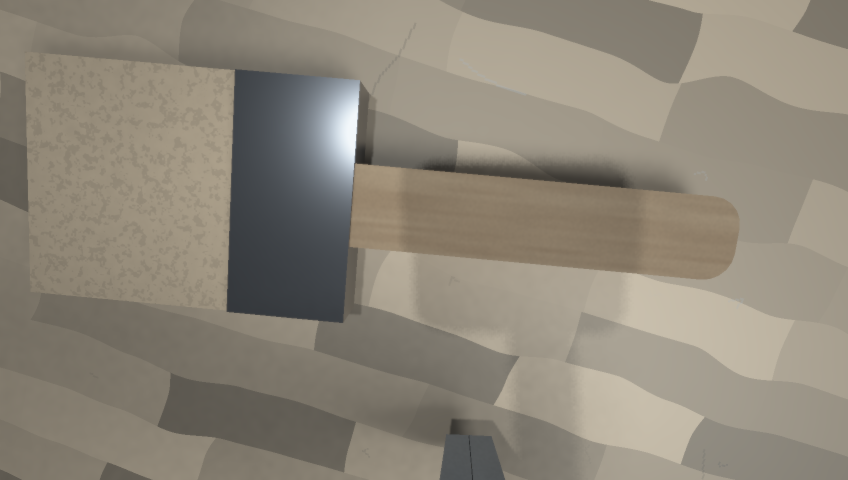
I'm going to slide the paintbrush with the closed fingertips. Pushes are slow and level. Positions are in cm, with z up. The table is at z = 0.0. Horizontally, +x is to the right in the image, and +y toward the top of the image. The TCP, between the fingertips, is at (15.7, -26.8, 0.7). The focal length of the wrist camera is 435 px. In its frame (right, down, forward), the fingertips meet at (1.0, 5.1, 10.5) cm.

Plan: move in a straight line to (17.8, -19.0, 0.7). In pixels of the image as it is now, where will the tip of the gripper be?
(568, 120)

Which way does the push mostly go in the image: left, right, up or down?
up

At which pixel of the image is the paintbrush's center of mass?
(318, 201)

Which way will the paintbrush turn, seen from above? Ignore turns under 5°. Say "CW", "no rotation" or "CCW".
CCW

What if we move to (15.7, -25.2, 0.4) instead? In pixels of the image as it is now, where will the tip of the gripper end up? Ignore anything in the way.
(466, 383)
